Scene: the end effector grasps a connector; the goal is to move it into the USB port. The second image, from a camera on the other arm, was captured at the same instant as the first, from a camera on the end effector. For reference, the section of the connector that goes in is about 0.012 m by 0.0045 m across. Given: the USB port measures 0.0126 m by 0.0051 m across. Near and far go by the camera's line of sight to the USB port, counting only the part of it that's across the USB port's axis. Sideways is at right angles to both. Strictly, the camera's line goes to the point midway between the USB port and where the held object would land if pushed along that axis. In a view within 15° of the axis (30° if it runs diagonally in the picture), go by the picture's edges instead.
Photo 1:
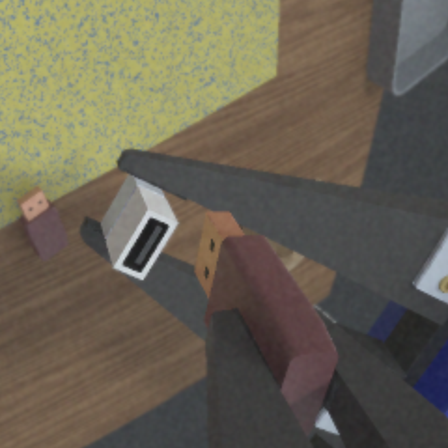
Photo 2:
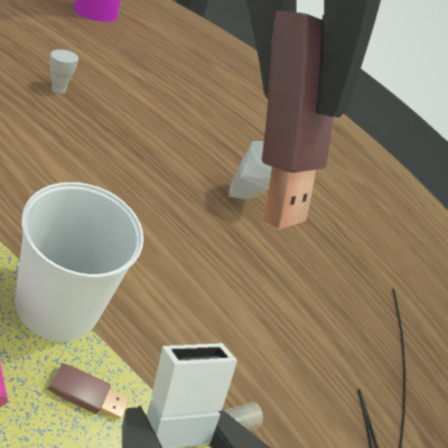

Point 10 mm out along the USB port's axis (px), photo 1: (154, 267)
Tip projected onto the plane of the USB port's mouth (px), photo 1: (177, 180)
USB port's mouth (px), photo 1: (145, 245)
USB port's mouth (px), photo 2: (200, 353)
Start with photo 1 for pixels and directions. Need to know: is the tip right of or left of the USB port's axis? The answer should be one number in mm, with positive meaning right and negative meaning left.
11.7
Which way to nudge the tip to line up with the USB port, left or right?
Left
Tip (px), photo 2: (285, 222)
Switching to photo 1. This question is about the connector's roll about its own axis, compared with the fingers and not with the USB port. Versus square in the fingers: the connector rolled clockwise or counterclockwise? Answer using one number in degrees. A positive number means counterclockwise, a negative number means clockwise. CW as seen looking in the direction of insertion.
0
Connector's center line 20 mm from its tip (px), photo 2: (300, 126)
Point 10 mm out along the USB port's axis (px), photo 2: (210, 310)
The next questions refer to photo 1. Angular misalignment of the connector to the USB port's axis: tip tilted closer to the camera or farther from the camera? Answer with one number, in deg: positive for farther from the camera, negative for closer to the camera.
-6
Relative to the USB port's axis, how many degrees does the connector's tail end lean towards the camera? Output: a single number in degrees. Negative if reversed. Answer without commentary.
-6
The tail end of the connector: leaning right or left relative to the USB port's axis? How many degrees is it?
1° right
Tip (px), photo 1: (211, 241)
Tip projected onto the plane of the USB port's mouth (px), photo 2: (256, 346)
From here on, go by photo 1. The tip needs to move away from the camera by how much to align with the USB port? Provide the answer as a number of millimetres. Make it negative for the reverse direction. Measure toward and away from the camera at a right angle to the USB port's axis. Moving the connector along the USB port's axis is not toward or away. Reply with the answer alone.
10.6
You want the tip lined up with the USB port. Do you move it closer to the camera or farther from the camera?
Farther
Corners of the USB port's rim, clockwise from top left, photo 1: (150, 216), (170, 225), (140, 273), (120, 265)
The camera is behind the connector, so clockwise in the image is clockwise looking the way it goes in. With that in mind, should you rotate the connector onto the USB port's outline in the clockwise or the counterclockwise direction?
Rotate it in the clockwise direction.
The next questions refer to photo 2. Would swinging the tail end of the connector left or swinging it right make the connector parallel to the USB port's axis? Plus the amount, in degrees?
1° left
